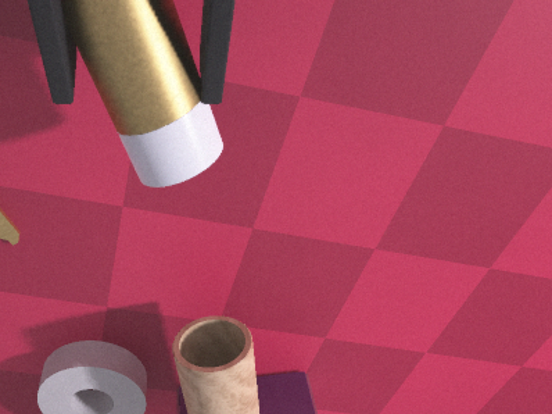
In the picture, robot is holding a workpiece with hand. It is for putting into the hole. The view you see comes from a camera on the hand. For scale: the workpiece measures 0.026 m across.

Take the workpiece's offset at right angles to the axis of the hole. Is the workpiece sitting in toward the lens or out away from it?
in
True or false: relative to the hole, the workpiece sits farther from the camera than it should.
False
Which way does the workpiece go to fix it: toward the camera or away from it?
Away from the camera, 6 mm.
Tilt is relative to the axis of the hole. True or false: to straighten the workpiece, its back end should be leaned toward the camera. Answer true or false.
true
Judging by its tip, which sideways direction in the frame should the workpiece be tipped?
Left
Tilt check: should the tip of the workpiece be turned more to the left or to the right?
left
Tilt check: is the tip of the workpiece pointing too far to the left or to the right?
right
